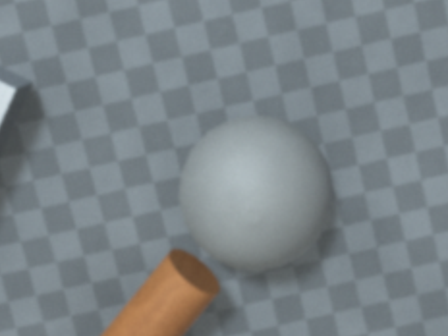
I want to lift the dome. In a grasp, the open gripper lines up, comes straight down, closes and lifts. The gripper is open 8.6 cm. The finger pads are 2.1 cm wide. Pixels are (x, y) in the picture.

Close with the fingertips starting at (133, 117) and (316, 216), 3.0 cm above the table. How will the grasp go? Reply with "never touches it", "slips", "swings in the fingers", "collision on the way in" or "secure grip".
slips
